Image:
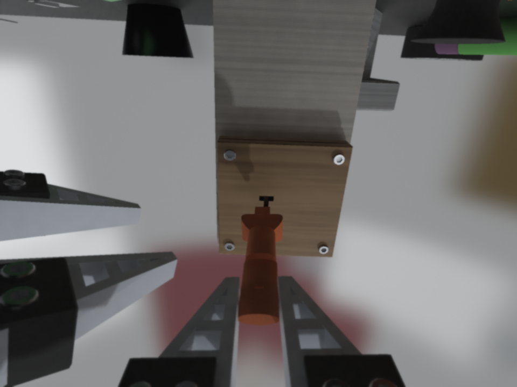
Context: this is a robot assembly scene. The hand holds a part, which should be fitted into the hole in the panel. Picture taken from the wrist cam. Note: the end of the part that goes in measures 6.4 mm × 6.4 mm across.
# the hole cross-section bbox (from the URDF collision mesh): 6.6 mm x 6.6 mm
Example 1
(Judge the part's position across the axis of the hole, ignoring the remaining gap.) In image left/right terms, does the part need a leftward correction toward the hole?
No
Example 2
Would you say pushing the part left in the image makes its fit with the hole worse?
Yes
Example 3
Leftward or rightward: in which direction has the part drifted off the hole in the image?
Leftward
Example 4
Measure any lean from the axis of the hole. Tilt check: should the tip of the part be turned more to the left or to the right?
left
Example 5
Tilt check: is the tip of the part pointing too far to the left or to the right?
right
